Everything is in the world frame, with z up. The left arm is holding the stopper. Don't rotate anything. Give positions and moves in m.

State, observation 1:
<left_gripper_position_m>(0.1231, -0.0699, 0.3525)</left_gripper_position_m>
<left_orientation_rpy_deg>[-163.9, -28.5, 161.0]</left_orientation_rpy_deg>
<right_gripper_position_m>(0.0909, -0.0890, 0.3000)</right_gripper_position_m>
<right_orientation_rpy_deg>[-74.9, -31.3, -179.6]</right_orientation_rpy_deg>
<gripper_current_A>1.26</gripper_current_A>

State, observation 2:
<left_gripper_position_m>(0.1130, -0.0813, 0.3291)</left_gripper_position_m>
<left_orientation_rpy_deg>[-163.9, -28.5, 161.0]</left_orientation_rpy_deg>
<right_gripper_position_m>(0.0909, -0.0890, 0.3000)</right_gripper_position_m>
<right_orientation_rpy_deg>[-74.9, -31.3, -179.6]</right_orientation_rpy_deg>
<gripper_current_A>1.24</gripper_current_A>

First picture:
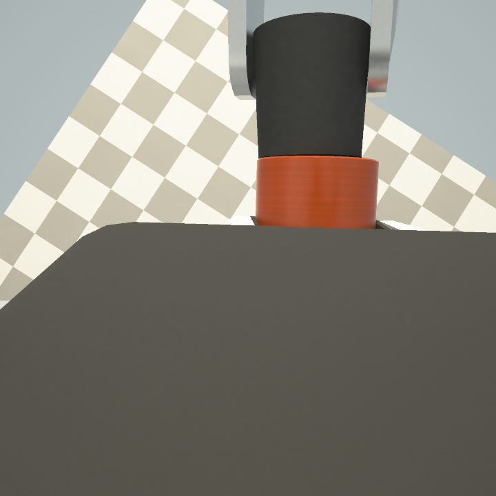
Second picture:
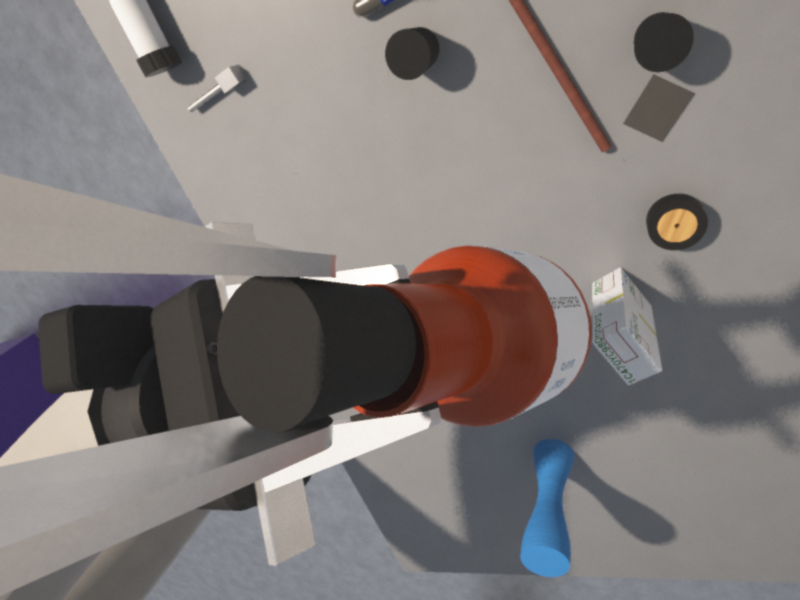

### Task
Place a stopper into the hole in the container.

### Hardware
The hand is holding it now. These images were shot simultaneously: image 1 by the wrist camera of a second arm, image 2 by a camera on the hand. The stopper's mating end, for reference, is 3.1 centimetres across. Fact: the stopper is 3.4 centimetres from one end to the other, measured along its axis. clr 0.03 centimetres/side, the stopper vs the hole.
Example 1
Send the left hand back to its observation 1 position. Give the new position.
(0.1231, -0.0699, 0.3525)
